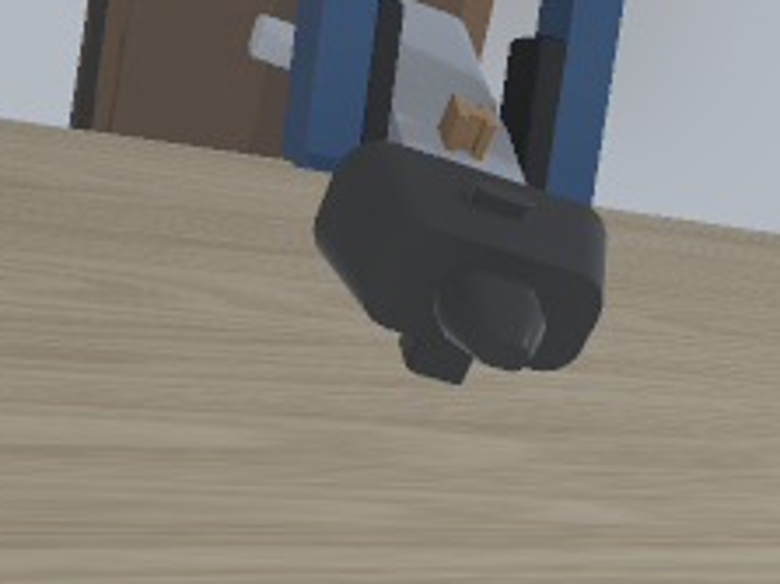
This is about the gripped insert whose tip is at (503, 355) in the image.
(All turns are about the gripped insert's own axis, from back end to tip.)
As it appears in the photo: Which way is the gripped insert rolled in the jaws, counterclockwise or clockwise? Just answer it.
Clockwise
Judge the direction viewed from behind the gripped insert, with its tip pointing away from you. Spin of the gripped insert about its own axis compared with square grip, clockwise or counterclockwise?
Counterclockwise
